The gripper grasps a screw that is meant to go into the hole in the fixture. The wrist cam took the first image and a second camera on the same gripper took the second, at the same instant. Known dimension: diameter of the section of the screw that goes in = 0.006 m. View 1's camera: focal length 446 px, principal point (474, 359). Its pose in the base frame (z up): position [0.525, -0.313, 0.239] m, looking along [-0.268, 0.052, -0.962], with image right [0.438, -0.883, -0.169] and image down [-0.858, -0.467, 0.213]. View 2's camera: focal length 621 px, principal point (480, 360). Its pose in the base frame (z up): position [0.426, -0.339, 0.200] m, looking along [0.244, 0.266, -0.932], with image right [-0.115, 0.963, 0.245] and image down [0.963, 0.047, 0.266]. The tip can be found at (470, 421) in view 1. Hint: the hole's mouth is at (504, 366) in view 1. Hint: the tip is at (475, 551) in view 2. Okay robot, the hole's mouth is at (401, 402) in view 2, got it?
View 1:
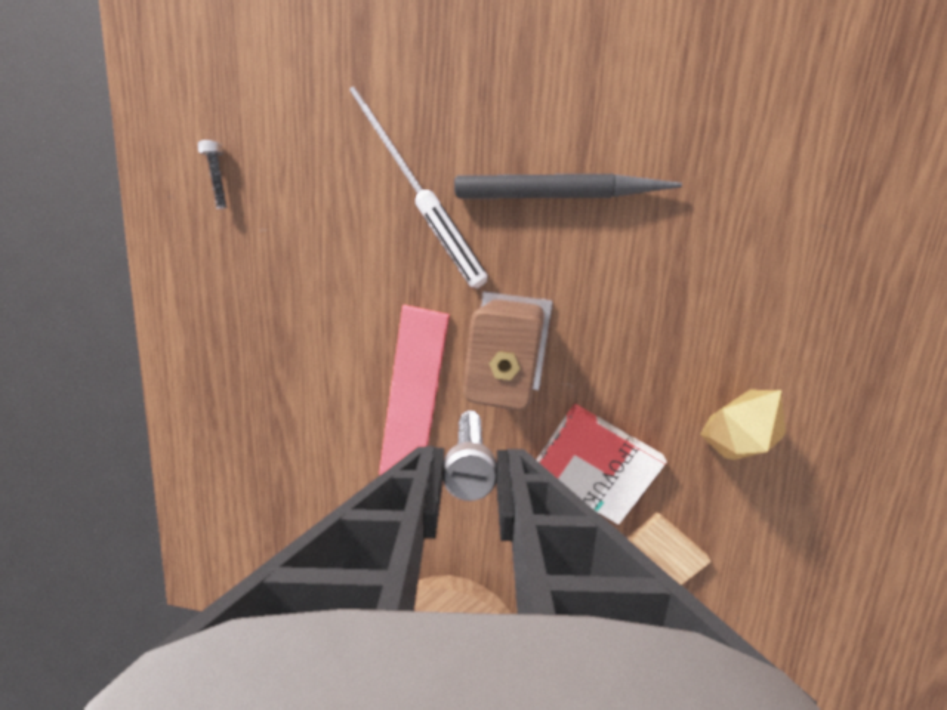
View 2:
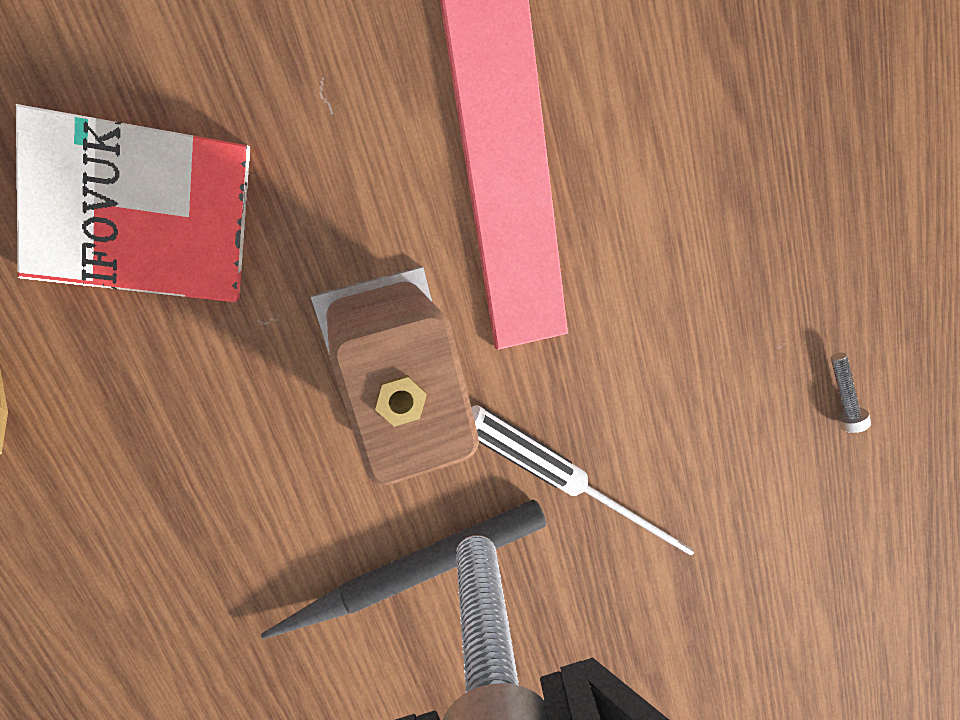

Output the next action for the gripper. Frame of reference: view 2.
Swing the screw's back end 10° to the right, pivoting on its tip. Move the screw 2.4 mm to the left. Then guide it straight in.
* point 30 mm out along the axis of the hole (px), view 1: (495, 385)
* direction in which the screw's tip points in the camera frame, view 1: [-0.01, -0.21, 0.98]
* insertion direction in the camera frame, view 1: [0.17, -0.21, 0.96]
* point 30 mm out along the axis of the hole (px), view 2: (419, 450)
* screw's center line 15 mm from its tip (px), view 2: (484, 627)
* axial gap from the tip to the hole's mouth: 68.8 mm
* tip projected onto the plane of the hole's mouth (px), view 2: (410, 399)
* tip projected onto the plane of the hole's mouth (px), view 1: (499, 365)
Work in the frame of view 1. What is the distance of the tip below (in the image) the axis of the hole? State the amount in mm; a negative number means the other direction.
-0.2
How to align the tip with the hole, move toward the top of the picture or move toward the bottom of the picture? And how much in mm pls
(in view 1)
0.2 mm down
